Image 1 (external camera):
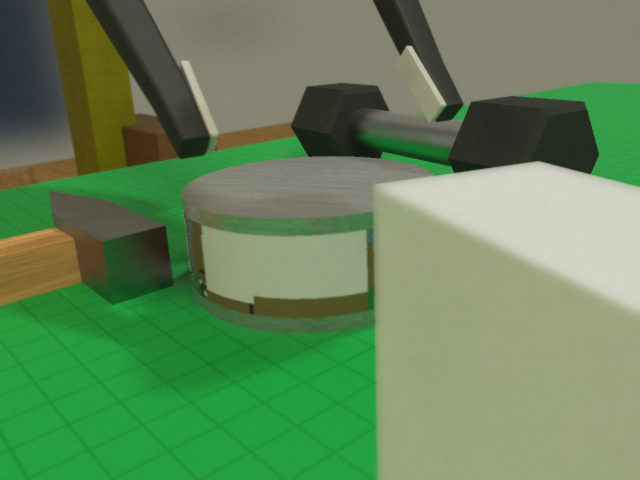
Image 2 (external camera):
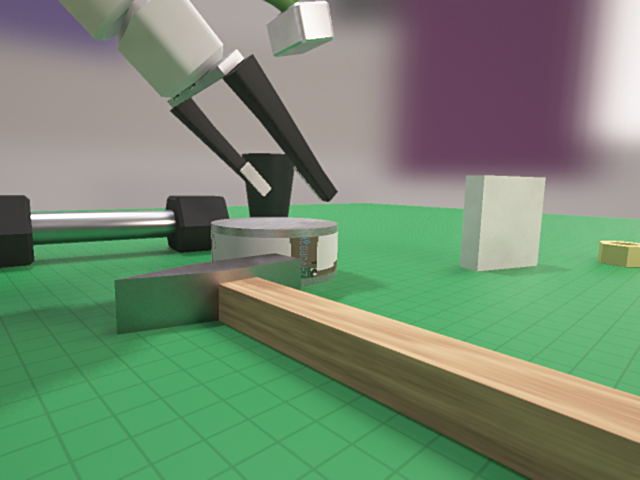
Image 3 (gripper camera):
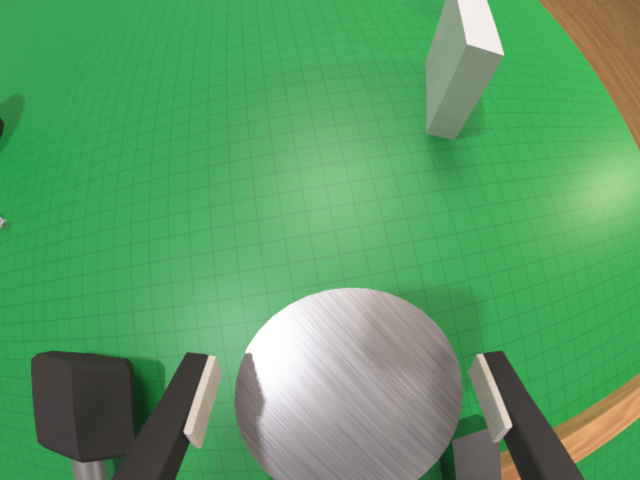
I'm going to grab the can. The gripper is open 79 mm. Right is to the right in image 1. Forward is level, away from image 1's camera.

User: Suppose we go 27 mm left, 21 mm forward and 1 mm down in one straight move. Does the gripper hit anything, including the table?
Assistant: No
